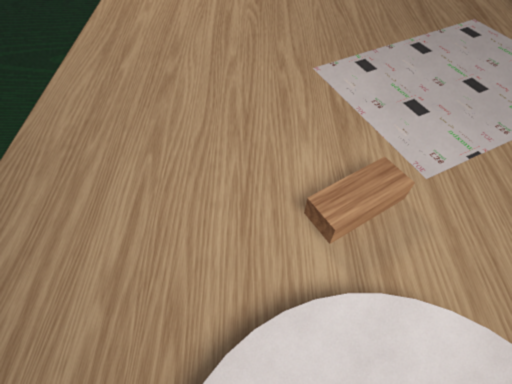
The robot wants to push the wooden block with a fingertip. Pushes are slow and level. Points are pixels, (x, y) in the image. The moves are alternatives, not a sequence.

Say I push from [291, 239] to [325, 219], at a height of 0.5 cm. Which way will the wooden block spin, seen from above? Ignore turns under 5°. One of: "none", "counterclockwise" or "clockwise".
none

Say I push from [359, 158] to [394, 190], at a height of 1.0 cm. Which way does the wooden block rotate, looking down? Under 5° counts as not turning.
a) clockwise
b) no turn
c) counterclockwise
a

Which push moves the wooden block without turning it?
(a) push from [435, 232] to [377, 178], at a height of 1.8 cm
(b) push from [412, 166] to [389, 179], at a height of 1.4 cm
(b)
